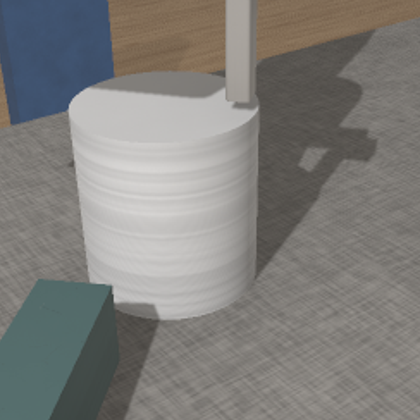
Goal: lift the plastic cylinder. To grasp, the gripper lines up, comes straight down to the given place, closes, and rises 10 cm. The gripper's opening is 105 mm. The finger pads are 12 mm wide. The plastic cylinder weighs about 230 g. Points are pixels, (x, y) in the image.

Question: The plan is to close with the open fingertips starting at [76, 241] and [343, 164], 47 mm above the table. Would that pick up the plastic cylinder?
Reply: No
